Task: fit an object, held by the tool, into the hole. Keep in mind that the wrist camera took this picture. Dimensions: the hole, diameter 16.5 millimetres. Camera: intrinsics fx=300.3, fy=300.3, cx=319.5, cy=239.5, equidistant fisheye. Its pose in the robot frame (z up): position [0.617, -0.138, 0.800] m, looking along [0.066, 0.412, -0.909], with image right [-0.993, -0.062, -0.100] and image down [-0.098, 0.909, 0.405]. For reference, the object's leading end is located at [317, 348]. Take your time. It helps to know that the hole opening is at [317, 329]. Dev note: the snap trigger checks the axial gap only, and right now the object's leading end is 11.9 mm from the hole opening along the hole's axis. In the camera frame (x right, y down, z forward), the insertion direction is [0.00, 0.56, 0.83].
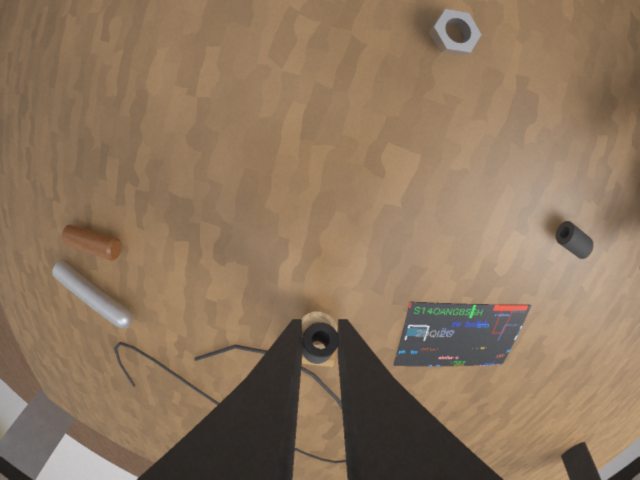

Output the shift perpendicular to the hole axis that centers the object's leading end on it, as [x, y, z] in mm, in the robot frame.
[1.8, -6.9, -11.2]
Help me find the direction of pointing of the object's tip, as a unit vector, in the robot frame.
[0.08, 0.82, -0.57]
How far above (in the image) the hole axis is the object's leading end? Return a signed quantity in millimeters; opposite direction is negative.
-13.3
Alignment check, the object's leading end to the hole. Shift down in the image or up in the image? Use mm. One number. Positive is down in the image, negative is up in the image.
-13.3
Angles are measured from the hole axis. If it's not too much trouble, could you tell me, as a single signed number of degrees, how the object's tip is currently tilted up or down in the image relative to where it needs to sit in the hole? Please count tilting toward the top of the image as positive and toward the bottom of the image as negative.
+4°
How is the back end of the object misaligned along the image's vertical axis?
Tilted down
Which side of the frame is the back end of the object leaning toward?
Right
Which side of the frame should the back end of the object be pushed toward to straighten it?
Left
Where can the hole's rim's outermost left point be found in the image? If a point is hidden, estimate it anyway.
[301, 329]
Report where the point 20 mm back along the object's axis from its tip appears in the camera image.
[320, 341]
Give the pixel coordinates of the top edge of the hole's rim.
[317, 315]
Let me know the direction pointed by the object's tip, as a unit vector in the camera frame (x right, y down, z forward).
[-0.07, 0.50, 0.86]
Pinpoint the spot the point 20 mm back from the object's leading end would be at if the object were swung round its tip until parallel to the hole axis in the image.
[316, 338]
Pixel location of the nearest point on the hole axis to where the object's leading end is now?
[316, 322]
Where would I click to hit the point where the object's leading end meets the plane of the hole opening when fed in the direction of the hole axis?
[317, 354]
